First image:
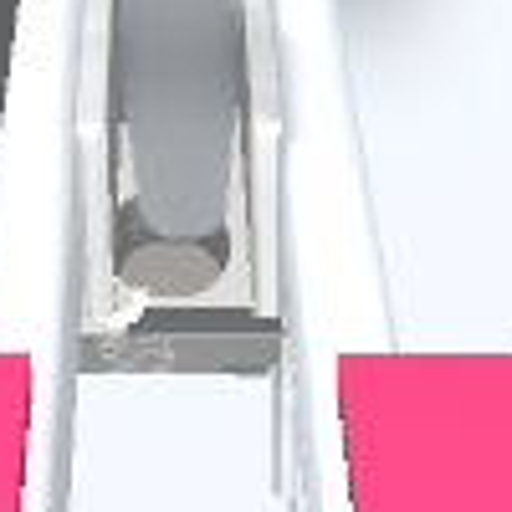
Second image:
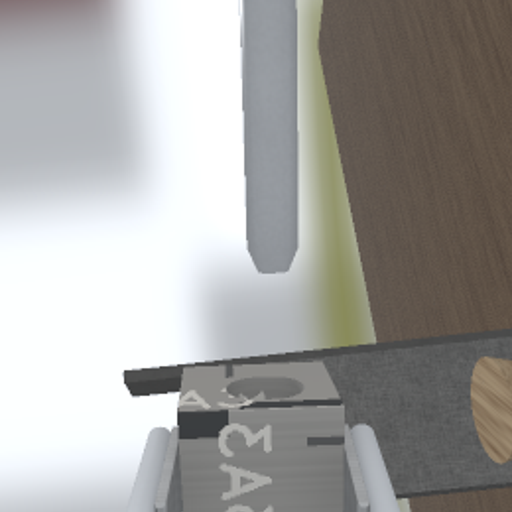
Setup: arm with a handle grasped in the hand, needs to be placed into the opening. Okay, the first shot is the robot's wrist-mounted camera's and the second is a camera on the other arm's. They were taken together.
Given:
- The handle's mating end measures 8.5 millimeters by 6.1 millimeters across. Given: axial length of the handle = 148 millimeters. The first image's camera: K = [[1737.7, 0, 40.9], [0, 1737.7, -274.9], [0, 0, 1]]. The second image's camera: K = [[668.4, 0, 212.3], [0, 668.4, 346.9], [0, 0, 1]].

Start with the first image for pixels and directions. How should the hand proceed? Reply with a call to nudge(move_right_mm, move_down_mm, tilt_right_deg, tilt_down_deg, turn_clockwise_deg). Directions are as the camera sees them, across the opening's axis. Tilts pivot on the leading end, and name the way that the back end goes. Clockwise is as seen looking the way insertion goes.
nudge(-1.8, -0.2, 0, 0, 0)
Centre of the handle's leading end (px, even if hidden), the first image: (183, 211)
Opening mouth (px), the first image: (167, 243)
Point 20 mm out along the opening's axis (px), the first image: (165, 211)
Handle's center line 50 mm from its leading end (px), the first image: (179, 92)
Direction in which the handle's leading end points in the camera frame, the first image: [0.08, 0.43, 0.90]
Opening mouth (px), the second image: (265, 387)
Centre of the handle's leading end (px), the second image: (273, 271)
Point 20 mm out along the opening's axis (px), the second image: (262, 275)
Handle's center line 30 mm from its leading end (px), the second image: (269, 77)
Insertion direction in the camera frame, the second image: [0.05, 0.96, 0.29]
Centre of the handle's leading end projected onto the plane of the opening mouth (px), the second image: (275, 387)
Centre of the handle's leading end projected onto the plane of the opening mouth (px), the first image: (184, 245)

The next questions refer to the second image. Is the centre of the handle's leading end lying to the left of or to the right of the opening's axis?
Right

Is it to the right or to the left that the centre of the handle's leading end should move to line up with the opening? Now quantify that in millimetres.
Left, 1.8 mm
